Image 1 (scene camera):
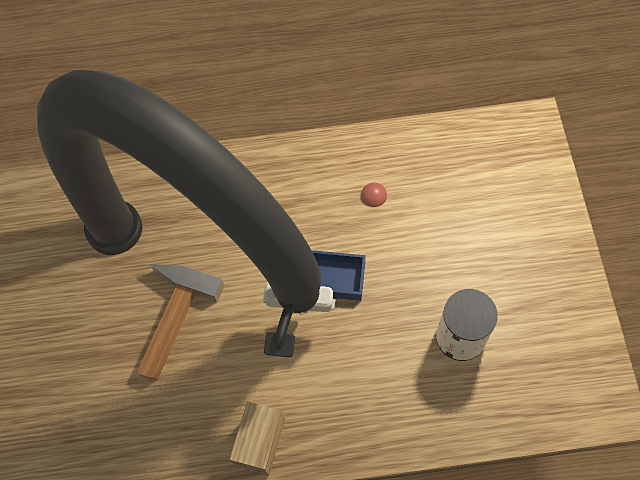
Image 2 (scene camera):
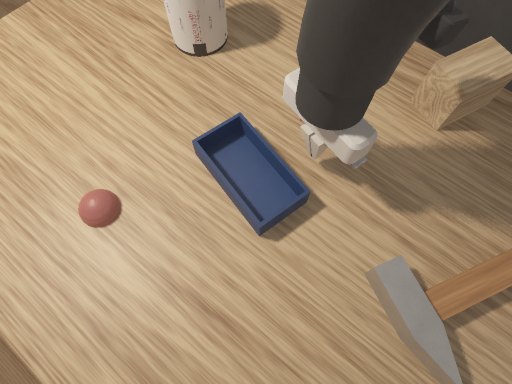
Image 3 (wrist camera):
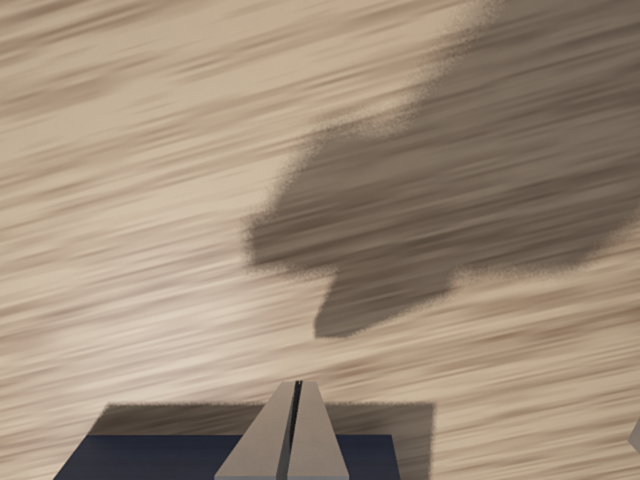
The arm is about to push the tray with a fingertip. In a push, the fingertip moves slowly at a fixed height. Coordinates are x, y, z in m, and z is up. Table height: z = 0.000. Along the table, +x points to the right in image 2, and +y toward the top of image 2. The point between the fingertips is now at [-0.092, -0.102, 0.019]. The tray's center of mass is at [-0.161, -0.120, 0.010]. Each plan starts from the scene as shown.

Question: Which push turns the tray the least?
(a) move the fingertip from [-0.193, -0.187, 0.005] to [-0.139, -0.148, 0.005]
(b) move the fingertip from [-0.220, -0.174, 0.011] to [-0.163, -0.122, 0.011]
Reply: (b)

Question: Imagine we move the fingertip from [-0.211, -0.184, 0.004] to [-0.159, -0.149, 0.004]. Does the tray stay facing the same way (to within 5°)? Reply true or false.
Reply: false

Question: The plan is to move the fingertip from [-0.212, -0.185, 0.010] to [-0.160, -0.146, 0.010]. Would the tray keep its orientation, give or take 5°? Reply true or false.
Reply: false
